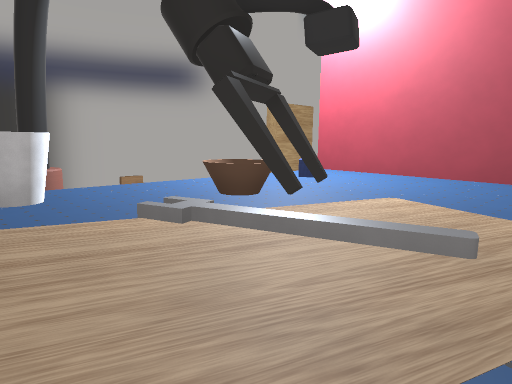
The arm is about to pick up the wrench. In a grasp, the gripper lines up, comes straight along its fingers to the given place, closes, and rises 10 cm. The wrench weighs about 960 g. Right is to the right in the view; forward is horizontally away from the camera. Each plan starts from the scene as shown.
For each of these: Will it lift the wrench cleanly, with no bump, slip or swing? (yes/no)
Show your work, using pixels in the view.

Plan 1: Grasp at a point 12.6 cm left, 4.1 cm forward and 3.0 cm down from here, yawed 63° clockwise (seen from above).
Open fingertips: (141, 206) and (223, 207)
Their height above the table: 1.0 cm
Way in: a finger hits the wrench at (141, 202).
Answer: no

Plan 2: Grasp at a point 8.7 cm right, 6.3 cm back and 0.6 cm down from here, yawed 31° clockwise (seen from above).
Open fingertips: (411, 212) and (470, 200)
Their height above the table: 3.3 cm
Way in: clear.
Between the pads: nothing. They close 1.9 cm short of it.
Answer: no

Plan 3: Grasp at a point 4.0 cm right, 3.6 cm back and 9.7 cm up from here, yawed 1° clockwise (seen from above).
Open fingertips: (367, 53) and (381, 75)
Their height above the table: 13.6 cm
Way in: clear.
Between the pads: nothing. They close 20.6 cm to the side of it.
Answer: no

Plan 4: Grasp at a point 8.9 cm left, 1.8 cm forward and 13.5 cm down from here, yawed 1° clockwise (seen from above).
Open fingertips: (191, 334) and (236, 297)
Their height above the table: -9.6 cm
Way in: a finger hits the table at (181, 207).
Answer: no

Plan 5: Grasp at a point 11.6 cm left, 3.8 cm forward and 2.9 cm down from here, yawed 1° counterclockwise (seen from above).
Open fingertips: (165, 214) and (212, 200)
Their height above the table: 1.1 cm
Way in: clear.
The fingers overlap it by 0.9 cm from their tips.
Width at the pads: 5.4 cm
Once gripped, the pads press on it head-on.
Weight: about 960 g
Center of mass: (268, 219)
That's more twist than the pads can resist.
Answer: no

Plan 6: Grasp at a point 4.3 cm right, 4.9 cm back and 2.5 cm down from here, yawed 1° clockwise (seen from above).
Open fingertips: (367, 238) and (380, 214)
Their height above the table: 1.5 cm
Way in: clear.
The fingers overlap it by 0.3 cm from their tips.
Width at the pads: 2.4 cm
Once gripped, the pads press on it about 5° from head-on.
Weight: about 960 g
Center of mass: (268, 219)
That's more twist than the pads can resist.
Answer: no

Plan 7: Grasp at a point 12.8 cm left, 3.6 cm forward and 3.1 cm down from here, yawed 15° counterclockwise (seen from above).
Open fingertips: (162, 218) and (193, 202)
Their height above the table: 0.8 cm
Way in: clear.
The fingers overlap it by 1.2 cm from their tips.
Width at the pads: 6.0 cm
Once gripped, the pads press on it about 15° from head-on.
Weight: about 960 g
Center of mass: (268, 219)
That's more twist than the pads can resist.
Answer: no
